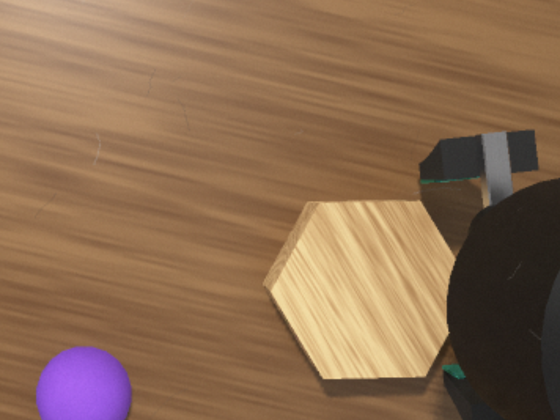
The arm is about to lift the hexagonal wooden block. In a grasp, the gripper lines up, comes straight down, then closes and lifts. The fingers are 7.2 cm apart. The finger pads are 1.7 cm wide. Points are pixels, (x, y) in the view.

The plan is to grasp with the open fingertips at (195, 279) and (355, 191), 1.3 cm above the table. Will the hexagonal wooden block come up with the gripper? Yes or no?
No
